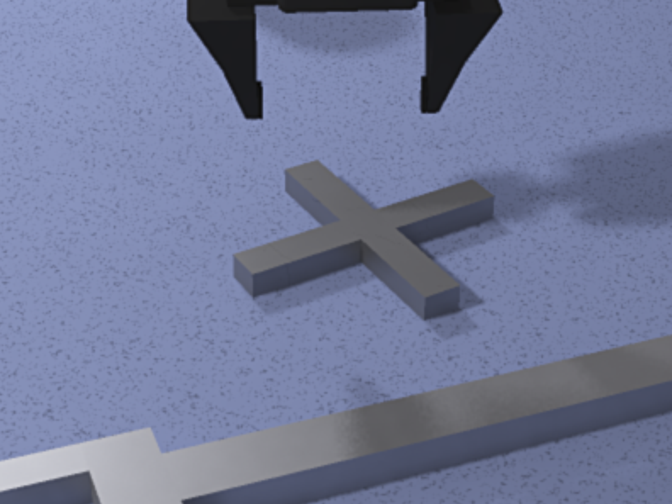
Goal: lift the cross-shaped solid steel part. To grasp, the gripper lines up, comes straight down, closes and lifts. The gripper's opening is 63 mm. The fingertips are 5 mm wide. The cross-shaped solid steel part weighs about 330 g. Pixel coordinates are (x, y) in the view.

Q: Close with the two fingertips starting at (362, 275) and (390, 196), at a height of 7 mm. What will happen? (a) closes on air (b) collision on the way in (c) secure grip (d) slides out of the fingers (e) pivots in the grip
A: c
